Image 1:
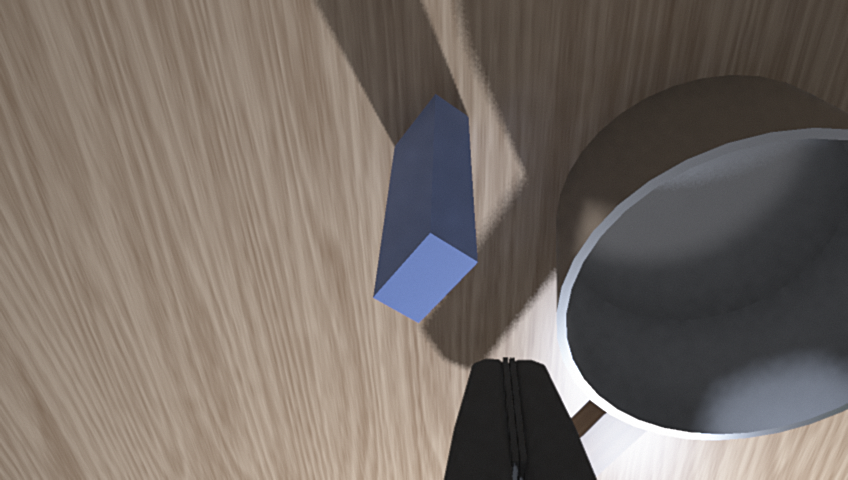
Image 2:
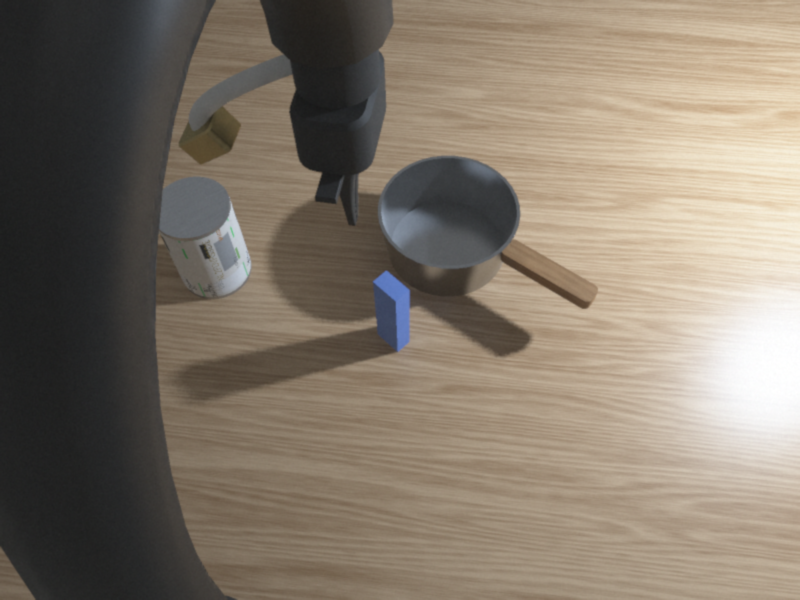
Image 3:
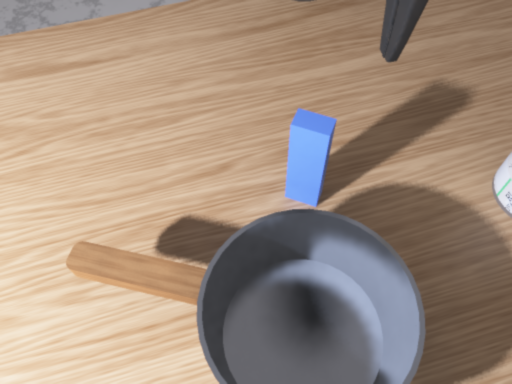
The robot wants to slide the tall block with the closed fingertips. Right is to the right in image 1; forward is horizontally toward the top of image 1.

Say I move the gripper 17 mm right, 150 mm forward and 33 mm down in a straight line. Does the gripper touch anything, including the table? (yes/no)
no
